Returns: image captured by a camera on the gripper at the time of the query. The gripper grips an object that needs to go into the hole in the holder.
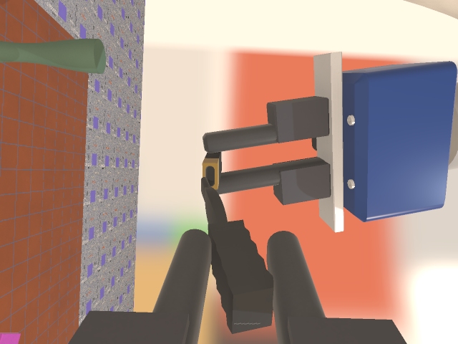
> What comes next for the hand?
Swing the object's back end 18° left and 3° closer to the camera, pivoting on its tip. Shift the object 1.4 mm right and 2.2 mm closer to the camera. Then guide it straight in.
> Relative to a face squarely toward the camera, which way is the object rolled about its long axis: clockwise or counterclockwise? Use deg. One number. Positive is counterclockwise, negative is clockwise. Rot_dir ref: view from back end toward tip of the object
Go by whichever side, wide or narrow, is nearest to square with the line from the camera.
-18
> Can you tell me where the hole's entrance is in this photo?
(210, 176)
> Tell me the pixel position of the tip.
(203, 185)
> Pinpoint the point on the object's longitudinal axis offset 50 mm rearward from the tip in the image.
(231, 256)
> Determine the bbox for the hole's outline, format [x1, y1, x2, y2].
[206, 166, 214, 186]
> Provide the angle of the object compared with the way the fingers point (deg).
19°
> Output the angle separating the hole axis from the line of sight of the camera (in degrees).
18°
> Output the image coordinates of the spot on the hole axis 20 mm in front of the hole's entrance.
(205, 190)
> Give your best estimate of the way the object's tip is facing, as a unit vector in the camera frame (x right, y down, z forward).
[-0.25, -0.41, 0.88]
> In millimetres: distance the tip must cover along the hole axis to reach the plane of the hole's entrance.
8.3 mm
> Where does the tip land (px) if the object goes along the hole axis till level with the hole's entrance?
(205, 179)
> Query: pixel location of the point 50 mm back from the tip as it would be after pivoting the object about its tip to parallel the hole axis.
(185, 239)
